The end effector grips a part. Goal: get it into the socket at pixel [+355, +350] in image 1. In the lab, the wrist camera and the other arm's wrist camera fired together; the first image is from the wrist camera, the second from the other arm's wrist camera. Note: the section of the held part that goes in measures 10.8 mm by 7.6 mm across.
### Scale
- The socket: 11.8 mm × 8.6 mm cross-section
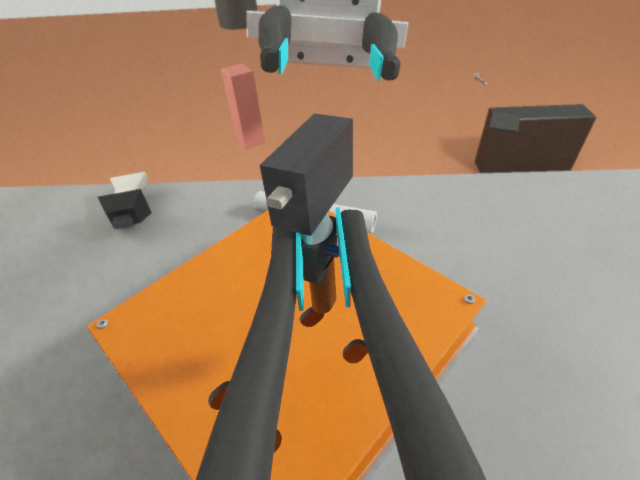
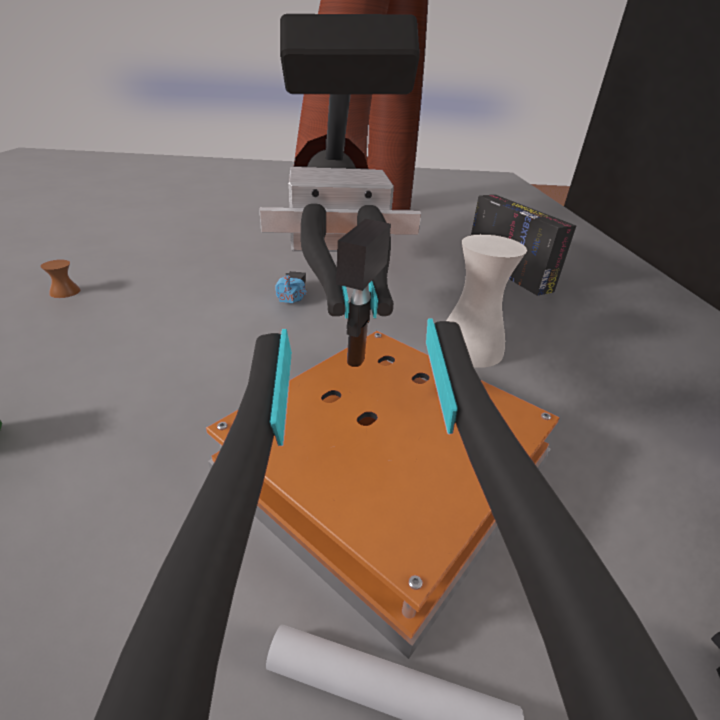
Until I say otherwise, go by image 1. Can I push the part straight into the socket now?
No. Roll the part 19 deg clockwise, as seen from its top. Shift the part 11.5 mm to the right and 4.7 mm toward the viewer. Then slide it straight in.

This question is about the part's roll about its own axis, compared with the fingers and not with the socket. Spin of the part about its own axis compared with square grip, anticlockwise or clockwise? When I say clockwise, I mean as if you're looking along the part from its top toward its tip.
Clockwise

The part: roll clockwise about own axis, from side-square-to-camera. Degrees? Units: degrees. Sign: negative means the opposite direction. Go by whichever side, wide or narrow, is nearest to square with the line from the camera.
29

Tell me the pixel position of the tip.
(324, 302)

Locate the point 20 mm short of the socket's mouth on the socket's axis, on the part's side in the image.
(356, 322)

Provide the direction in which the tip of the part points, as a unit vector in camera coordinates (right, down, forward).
[0.06, 0.74, 0.67]

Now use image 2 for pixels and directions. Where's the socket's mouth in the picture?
(331, 396)

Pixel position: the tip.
(355, 361)

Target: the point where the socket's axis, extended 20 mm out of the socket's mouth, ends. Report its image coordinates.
(332, 365)

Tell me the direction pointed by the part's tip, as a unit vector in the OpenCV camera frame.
[-0.07, 0.80, 0.59]

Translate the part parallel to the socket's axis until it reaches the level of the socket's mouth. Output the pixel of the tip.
(353, 402)

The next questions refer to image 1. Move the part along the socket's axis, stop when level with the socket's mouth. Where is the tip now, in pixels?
(327, 340)

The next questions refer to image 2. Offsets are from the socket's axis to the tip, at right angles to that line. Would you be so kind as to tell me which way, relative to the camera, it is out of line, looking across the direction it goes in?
Toward the camera
